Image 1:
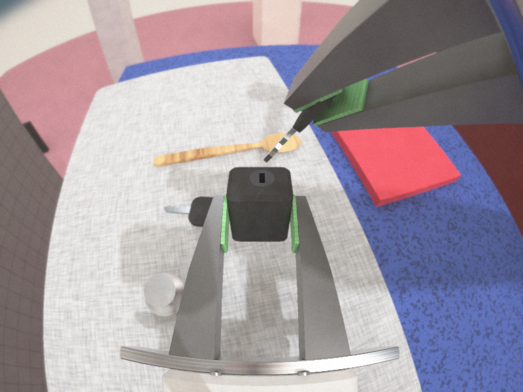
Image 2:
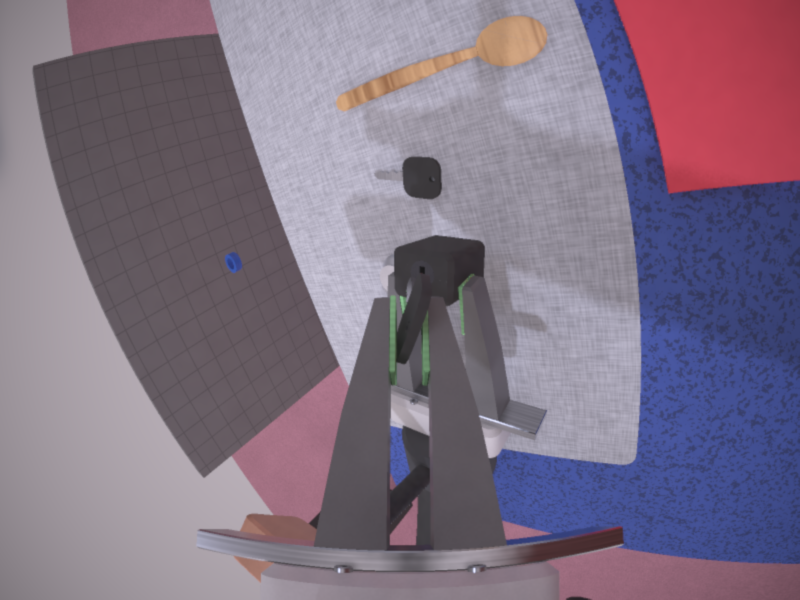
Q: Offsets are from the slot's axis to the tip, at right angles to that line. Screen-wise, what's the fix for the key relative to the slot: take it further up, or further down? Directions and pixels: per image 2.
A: Take it further up on the screen.
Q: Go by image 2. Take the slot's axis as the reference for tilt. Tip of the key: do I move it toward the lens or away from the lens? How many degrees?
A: Toward the lens, 30.4°
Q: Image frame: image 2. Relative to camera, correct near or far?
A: Far
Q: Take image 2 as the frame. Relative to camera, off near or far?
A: Near
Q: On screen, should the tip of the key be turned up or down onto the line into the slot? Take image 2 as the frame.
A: down
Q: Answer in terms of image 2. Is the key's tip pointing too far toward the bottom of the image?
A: No
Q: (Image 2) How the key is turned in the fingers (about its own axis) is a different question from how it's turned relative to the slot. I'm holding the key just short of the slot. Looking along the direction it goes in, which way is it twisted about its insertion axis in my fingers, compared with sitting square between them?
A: Clockwise
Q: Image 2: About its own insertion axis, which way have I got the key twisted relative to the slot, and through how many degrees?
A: Clockwise, through 19.7 degrees.
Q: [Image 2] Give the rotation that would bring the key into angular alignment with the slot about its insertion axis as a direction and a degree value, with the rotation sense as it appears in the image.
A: anticlockwise 19.7 deg
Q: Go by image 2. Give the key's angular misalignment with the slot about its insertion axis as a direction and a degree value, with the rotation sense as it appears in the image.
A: clockwise 19.7 deg
